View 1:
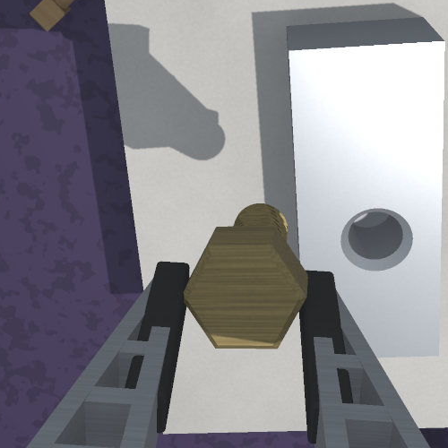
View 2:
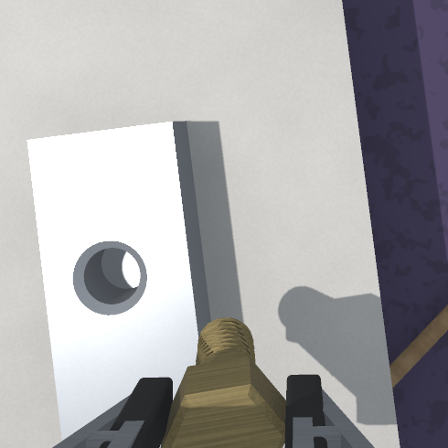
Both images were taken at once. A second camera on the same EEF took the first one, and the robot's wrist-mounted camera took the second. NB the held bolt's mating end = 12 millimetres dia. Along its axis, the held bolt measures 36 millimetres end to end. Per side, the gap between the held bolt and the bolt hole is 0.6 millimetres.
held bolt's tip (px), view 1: (261, 228)
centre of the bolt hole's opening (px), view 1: (376, 240)
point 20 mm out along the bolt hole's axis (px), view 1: (389, 287)
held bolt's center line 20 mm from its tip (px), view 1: (251, 263)
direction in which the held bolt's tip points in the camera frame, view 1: [0.13, -0.16, 0.98]
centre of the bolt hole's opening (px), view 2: (109, 277)
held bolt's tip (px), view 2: (225, 342)
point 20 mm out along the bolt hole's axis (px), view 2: (85, 298)
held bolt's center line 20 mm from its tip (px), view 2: (225, 393)
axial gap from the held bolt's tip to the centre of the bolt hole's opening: 16 mm
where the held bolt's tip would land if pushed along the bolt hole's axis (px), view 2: (232, 321)
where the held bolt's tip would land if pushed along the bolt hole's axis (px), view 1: (261, 194)

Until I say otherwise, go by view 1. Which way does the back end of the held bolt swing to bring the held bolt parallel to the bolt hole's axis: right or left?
right

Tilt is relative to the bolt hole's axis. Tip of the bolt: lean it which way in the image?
Left

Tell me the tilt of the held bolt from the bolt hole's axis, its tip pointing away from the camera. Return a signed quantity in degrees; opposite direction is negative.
11

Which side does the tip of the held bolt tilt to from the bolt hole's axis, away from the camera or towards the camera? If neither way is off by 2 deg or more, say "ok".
away

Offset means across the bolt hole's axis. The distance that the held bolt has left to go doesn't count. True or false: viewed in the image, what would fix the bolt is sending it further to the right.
True

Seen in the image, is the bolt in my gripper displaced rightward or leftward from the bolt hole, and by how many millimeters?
Leftward, 26 mm

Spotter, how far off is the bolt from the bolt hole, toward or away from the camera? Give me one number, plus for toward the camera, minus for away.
+16 mm

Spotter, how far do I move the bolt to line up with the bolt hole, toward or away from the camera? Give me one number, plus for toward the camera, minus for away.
-16 mm

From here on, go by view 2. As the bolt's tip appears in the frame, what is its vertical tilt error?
Tip tilted up

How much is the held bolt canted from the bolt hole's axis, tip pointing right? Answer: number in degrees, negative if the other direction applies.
-5

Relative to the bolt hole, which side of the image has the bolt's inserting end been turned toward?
Left

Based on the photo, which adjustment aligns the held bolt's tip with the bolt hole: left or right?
left

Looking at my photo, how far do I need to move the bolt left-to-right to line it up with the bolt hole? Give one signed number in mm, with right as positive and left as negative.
-28 mm
